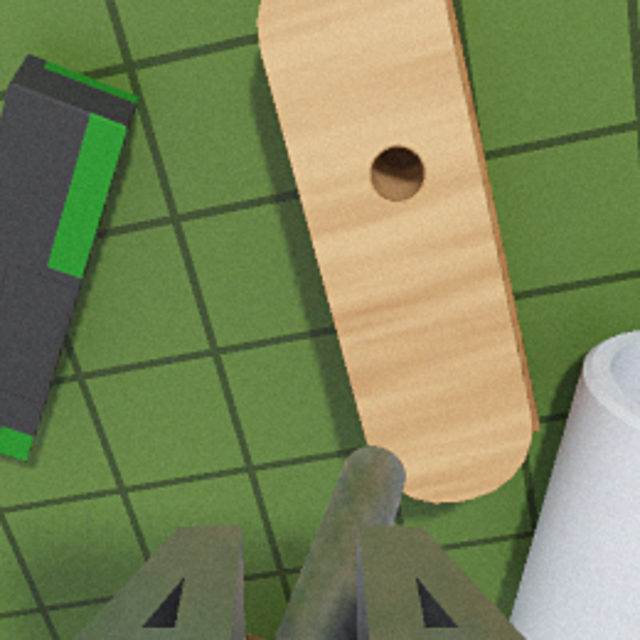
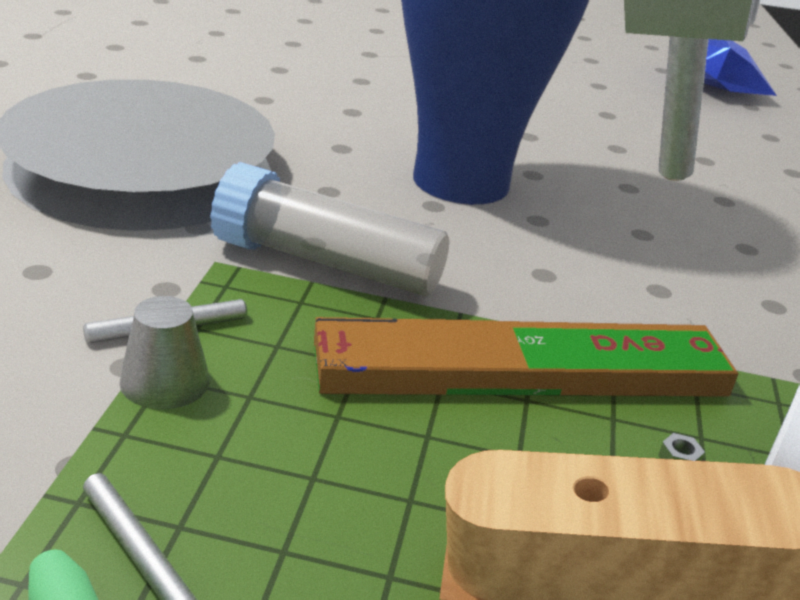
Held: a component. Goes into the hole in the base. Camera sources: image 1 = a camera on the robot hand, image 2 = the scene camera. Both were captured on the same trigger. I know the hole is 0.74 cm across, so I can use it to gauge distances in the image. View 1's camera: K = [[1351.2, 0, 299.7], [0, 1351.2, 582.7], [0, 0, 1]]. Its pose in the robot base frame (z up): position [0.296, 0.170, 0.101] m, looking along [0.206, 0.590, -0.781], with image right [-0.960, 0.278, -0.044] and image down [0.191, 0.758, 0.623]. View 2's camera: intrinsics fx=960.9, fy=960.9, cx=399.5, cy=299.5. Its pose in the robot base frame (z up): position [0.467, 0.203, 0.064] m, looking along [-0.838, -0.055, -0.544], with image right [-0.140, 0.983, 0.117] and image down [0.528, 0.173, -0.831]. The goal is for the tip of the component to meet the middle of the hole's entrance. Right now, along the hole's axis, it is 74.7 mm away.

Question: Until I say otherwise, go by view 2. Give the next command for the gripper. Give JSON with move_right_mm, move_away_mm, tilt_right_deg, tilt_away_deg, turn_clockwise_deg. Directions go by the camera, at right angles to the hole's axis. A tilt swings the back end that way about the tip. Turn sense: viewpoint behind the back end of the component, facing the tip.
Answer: {"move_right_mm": -9.9, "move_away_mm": 1.3, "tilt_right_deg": 1, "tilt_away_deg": 6, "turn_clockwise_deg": 0}
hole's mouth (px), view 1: (397, 175)
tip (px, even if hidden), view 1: (375, 471)
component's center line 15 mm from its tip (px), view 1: (349, 547)
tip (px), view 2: (675, 174)
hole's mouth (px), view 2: (591, 488)
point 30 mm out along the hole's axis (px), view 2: (600, 375)
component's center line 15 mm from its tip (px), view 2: (683, 93)
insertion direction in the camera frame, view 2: [0.05, 0.85, 0.53]
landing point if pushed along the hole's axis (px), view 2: (638, 499)
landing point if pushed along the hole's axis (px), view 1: (397, 248)
